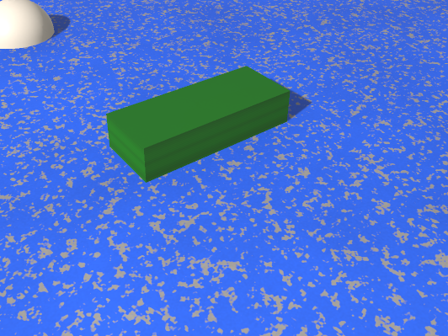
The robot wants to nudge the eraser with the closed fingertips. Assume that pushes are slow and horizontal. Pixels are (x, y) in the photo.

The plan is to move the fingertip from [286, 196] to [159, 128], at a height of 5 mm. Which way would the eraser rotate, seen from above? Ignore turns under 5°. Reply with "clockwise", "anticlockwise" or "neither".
clockwise
